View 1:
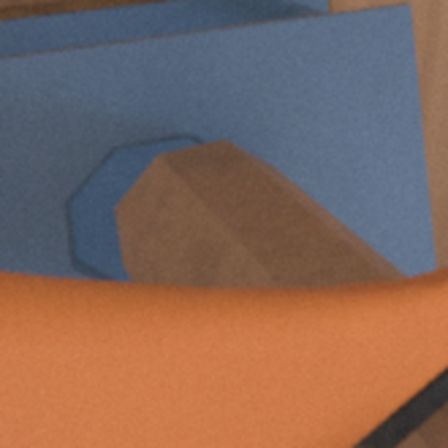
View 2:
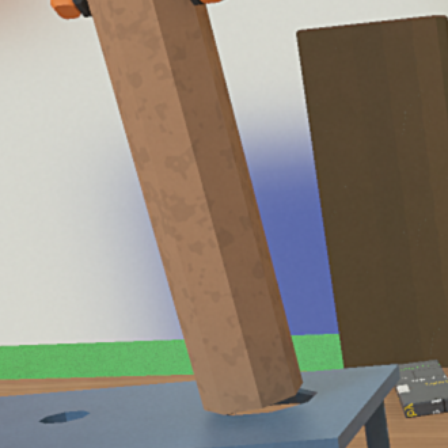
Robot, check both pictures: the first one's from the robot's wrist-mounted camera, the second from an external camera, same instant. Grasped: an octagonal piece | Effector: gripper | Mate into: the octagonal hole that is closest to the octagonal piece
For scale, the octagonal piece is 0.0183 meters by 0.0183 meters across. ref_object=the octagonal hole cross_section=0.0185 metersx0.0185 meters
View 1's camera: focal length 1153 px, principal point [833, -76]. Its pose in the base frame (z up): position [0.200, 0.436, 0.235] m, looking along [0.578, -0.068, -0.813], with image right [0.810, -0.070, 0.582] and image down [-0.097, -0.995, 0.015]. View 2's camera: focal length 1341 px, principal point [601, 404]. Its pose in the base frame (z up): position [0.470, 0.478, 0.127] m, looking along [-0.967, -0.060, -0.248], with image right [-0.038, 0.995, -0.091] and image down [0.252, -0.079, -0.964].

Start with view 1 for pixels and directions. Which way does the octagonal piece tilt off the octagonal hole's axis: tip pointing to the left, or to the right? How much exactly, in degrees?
5° left
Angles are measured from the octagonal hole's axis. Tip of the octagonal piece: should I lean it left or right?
Right.
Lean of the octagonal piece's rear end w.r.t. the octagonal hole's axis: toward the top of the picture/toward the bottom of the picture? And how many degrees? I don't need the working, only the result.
4° down
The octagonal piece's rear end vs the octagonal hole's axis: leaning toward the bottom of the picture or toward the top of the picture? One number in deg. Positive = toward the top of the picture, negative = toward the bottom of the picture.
-4
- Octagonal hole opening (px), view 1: [161, 215]
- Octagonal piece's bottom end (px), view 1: [201, 215]
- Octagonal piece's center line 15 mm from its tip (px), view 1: [232, 249]
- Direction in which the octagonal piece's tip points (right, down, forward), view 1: [-0.65, -0.08, 0.75]
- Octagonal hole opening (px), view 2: [264, 401]
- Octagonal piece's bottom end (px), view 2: [254, 396]
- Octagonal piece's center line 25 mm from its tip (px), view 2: [221, 274]
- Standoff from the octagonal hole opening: 2.1 mm
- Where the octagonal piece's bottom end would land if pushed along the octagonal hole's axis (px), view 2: [255, 406]
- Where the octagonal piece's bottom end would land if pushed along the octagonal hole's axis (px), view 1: [199, 211]
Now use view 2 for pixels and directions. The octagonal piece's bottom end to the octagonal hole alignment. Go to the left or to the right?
Right
